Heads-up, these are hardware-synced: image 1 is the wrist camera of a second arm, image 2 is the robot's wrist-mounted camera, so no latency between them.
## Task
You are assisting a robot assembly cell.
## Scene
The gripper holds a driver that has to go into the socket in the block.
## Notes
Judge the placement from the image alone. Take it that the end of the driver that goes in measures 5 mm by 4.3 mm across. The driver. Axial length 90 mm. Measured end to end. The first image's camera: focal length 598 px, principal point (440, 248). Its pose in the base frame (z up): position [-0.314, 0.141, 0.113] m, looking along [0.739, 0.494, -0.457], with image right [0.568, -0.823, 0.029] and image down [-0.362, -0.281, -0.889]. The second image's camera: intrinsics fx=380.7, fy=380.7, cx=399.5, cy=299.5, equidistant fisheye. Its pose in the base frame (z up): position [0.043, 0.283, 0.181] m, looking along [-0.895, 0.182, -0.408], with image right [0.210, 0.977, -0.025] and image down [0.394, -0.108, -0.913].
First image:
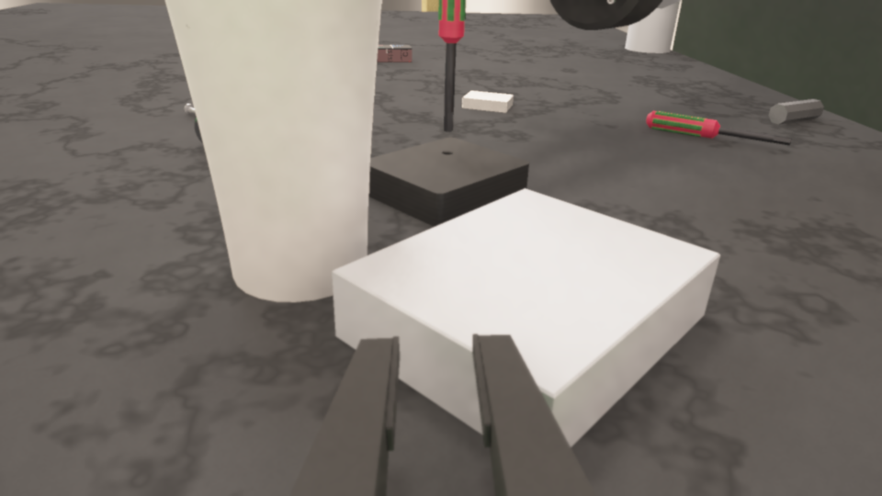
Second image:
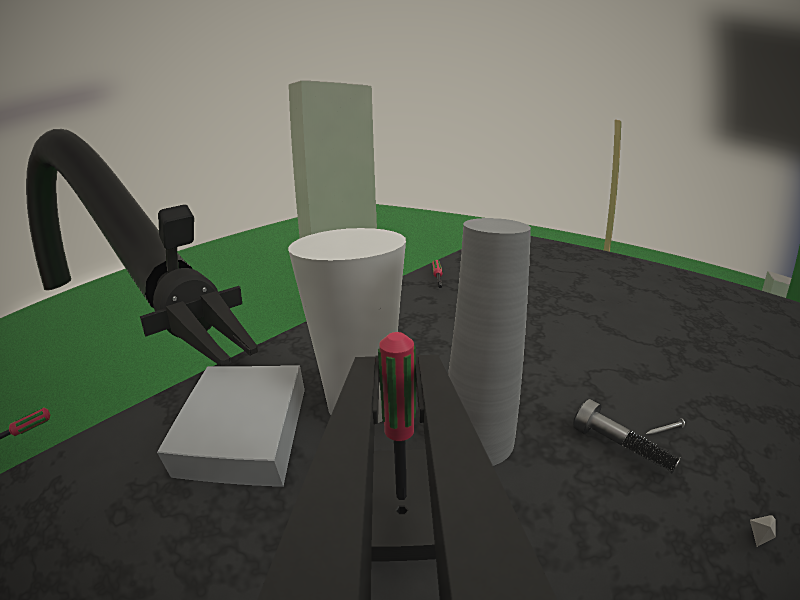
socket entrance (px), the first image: (447, 152)
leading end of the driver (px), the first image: (448, 130)
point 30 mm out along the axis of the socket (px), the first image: (449, 93)
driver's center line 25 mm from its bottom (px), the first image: (449, 80)
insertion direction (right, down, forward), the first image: [-0.03, 0.89, 0.46]
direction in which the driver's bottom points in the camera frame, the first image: [-0.03, 0.89, 0.46]
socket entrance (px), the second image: (402, 509)
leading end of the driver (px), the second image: (401, 496)
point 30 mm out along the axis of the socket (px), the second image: (400, 473)
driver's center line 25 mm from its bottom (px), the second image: (400, 463)
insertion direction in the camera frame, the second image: [0.02, 0.91, 0.41]
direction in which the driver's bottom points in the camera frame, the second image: [0.02, 0.91, 0.41]
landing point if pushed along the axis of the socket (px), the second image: (402, 509)
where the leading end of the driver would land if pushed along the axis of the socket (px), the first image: (447, 152)
